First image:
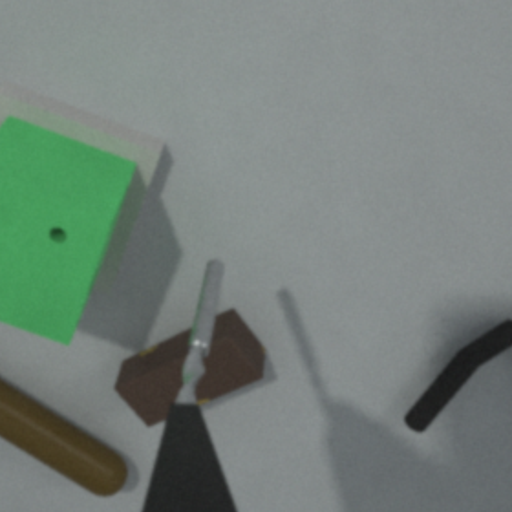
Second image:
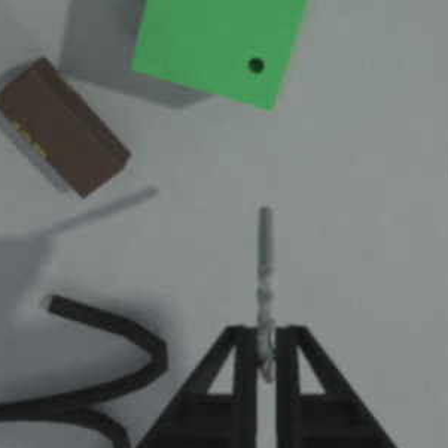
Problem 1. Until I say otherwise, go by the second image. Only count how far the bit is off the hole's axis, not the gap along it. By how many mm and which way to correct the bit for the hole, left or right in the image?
5.1 mm left
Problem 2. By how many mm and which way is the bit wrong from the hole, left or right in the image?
5.1 mm right
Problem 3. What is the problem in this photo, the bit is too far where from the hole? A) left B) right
B
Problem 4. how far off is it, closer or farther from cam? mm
farther, 33.7 mm
